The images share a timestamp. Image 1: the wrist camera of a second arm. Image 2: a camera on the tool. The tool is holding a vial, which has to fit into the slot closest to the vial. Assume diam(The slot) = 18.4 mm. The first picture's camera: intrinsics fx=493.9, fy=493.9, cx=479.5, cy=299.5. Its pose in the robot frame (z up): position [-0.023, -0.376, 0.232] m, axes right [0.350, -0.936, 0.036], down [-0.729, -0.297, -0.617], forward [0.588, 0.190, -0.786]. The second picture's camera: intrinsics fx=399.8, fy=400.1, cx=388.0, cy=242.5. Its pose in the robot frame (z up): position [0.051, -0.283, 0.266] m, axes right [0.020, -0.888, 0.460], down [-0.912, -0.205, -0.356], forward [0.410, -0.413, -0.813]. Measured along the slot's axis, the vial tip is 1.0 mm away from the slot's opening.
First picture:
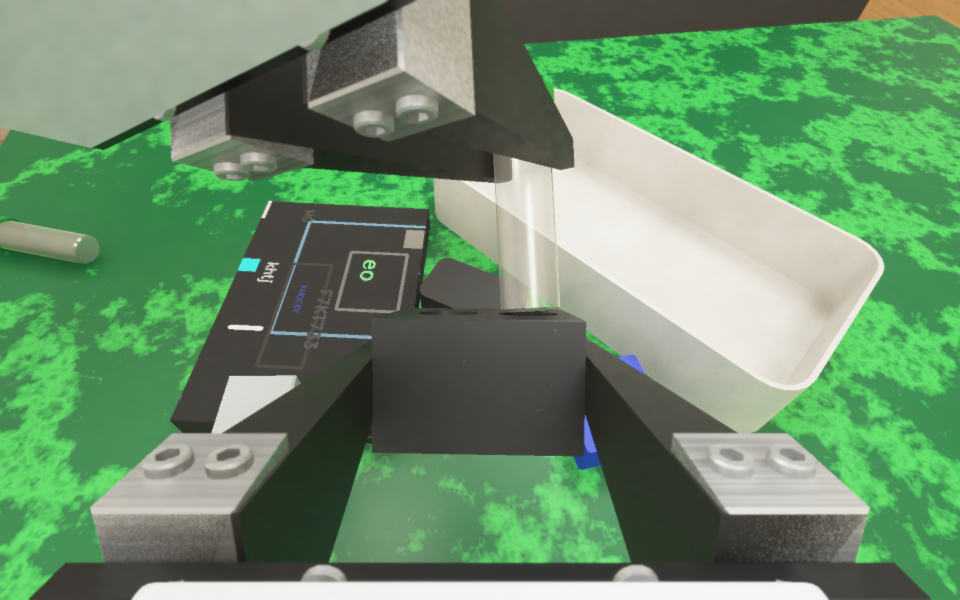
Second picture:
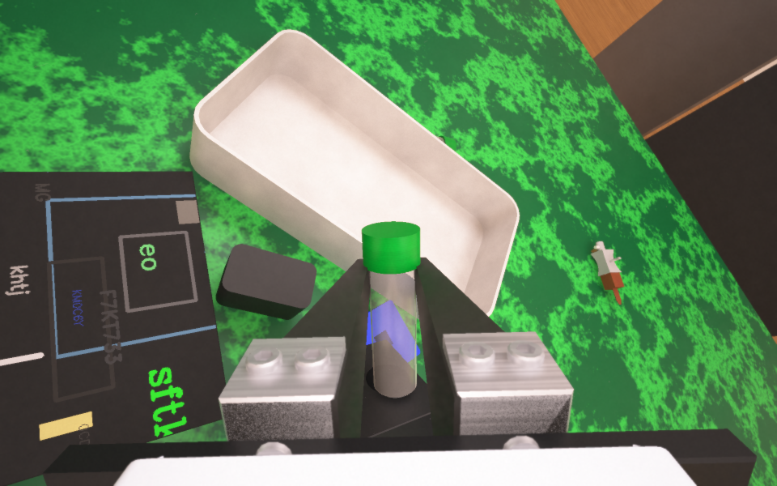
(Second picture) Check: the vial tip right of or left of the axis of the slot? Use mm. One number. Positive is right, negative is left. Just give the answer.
3.2
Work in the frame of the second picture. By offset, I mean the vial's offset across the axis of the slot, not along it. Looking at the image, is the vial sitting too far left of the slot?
No
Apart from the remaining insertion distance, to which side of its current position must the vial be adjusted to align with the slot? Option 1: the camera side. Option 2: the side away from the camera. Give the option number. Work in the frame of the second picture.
2
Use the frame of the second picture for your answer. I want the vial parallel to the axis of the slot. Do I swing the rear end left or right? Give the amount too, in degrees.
right, 5 deg
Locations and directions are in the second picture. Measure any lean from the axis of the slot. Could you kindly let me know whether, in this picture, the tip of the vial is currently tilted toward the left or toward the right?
The tip is tilted toward the right.
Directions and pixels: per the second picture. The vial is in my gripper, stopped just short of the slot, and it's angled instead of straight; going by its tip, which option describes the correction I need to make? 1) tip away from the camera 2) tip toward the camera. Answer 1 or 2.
1
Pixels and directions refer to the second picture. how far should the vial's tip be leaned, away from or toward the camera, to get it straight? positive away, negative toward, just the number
+2°
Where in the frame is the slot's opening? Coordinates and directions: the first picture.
(528,313)
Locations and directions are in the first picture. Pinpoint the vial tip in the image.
(530,311)
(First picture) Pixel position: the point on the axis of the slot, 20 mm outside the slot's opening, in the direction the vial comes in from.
(529,248)
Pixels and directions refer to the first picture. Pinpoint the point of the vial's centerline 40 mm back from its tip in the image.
(523,177)
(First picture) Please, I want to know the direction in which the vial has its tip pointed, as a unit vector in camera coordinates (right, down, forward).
[0.05, 1.00, -0.04]
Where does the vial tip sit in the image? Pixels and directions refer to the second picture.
(395,384)
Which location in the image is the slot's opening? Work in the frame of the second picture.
(387,378)
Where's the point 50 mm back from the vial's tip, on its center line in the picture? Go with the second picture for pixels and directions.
(392,269)
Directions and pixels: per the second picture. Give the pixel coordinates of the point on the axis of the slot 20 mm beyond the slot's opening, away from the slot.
(391,337)
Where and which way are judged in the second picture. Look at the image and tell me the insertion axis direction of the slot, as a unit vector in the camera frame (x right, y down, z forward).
[-0.06, 0.93, 0.36]
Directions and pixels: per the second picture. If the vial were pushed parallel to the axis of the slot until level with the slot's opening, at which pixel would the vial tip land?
(395,386)
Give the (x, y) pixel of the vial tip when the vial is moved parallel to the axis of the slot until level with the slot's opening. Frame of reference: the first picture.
(530,315)
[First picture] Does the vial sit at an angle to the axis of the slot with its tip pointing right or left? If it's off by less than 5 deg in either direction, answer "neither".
neither
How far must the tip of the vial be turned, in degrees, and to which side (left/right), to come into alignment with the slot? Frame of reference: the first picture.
4 degrees, left
